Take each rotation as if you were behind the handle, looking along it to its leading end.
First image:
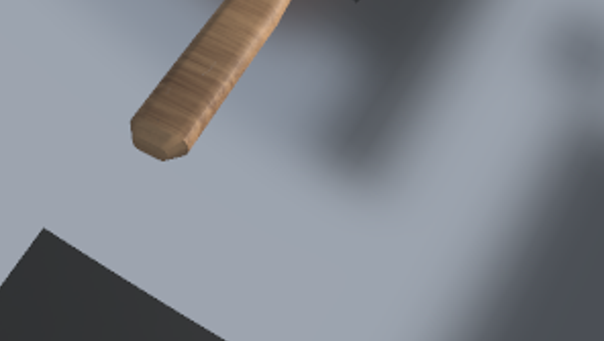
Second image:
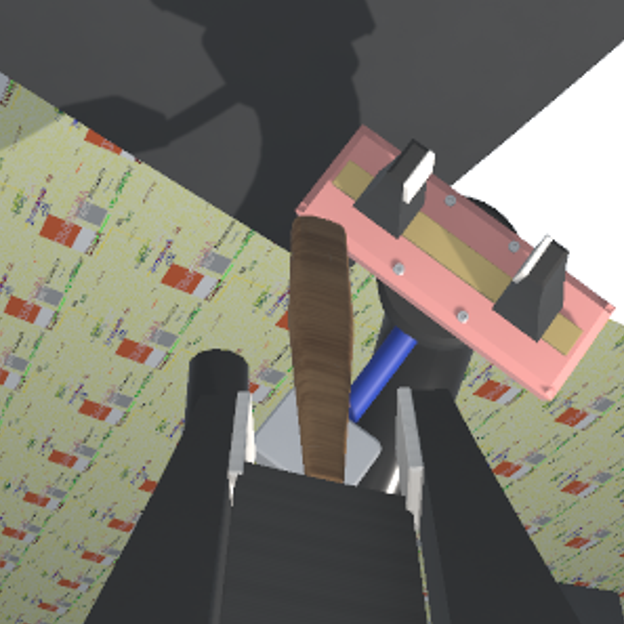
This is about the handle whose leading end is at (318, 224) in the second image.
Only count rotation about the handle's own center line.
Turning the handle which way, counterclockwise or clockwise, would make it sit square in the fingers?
counterclockwise
